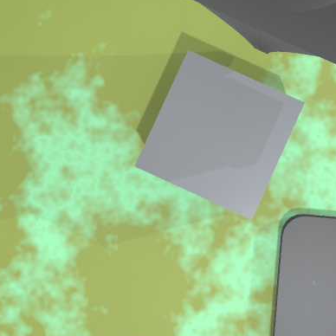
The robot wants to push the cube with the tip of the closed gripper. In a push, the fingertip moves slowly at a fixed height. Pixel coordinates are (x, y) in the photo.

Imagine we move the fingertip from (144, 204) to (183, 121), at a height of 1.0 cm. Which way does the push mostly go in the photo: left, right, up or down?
up

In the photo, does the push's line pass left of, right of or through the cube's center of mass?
Left of it

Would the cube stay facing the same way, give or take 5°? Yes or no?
No
